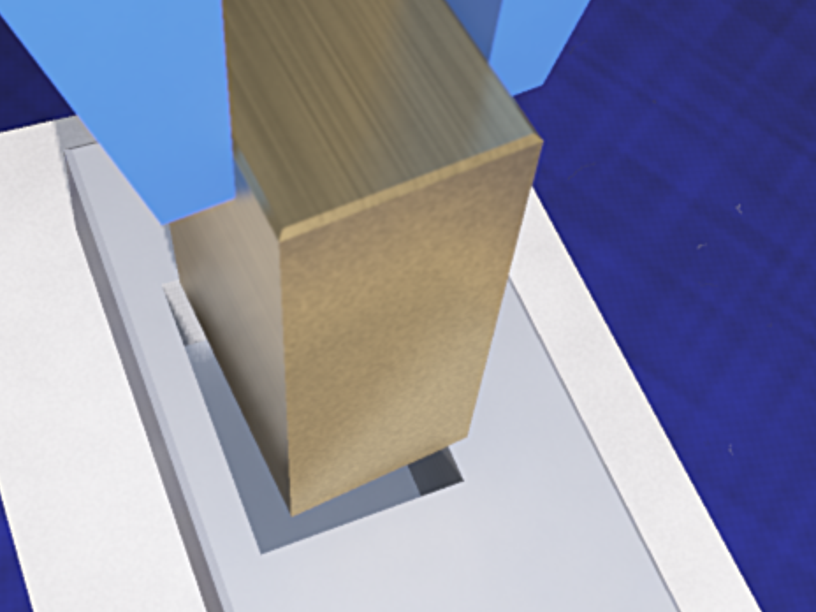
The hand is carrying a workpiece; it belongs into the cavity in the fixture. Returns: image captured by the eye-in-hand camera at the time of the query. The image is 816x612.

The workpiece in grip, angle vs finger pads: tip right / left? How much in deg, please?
0 degrees
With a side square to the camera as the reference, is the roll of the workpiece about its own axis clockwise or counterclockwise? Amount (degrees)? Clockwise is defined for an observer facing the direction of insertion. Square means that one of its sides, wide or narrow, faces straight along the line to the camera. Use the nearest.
Counterclockwise, 25 degrees
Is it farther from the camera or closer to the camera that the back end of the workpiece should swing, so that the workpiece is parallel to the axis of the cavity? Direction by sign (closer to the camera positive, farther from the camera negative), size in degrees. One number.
1
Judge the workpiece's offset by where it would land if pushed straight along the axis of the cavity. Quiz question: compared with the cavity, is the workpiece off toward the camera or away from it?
Away from it
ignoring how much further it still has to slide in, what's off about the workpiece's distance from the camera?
it's too far
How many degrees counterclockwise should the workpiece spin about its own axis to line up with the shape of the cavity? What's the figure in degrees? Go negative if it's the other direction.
-4
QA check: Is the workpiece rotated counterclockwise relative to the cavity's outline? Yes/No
Yes
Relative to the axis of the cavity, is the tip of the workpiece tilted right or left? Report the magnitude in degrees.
Right, 5 degrees
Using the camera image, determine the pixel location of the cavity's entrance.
(309, 380)
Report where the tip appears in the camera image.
(319, 360)
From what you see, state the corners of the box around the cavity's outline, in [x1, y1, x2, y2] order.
[161, 231, 464, 554]
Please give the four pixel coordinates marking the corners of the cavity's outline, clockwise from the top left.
(161, 284), (350, 231), (464, 481), (260, 554)
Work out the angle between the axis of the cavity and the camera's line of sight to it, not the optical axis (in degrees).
25 degrees
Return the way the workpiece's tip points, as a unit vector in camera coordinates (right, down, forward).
[-0.06, 0.52, 0.85]
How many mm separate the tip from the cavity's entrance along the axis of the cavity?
4 mm
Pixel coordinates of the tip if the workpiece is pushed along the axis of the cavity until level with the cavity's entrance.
(316, 372)
